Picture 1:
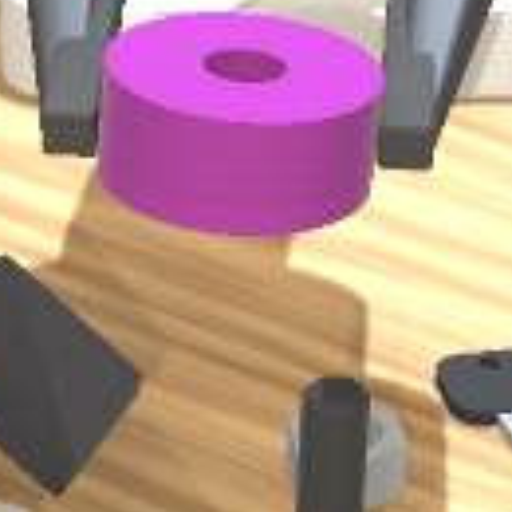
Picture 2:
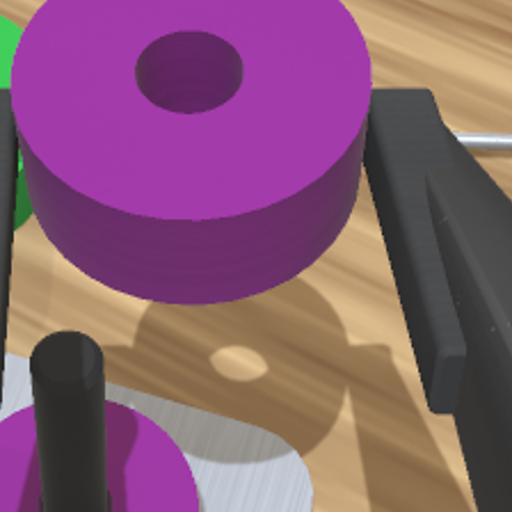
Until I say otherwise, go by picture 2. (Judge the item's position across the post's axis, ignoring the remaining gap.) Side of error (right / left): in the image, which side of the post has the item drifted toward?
Right
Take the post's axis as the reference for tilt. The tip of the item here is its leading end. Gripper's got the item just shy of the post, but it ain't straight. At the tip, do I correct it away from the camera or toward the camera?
Toward
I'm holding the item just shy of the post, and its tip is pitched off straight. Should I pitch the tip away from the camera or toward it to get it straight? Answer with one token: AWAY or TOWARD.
TOWARD
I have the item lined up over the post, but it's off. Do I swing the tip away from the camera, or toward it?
Toward the camera.
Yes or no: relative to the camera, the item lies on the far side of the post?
Yes
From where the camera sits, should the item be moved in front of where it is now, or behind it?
in front
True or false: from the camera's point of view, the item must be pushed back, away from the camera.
False
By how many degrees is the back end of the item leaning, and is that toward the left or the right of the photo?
3°, toward the left.
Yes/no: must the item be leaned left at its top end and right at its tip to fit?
no
